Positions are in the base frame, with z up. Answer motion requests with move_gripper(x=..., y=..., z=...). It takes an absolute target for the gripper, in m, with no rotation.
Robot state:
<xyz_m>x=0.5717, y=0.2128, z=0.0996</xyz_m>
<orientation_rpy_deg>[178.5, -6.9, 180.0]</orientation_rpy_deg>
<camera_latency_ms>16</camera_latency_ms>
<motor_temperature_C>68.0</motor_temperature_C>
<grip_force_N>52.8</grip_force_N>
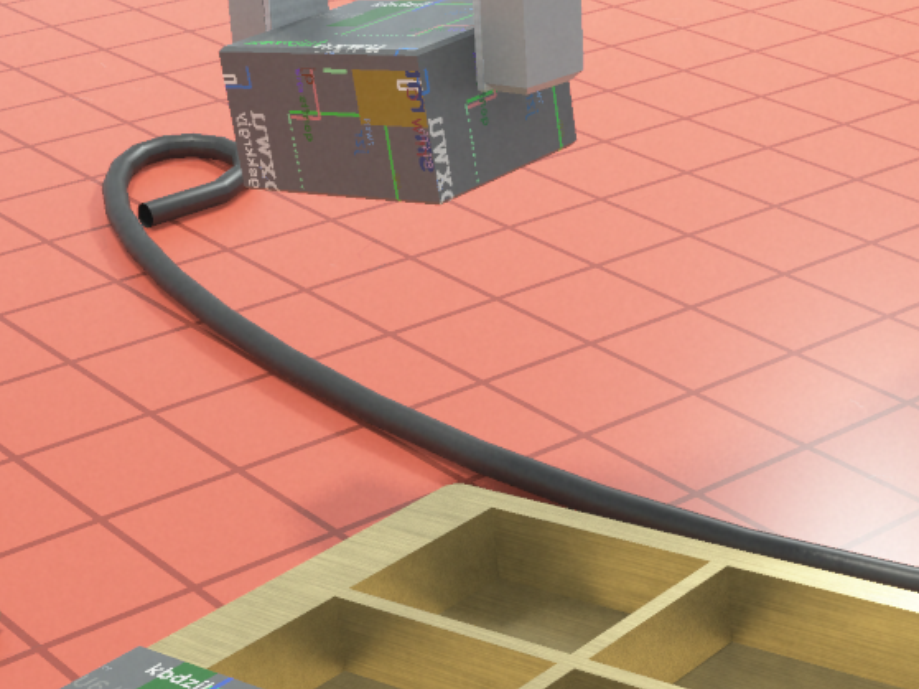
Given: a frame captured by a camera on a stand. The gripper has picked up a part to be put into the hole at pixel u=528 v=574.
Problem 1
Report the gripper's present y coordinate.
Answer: 0.2128

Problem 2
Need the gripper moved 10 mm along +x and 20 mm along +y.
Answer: move_gripper(x=0.5817, y=0.2328, z=0.0996)
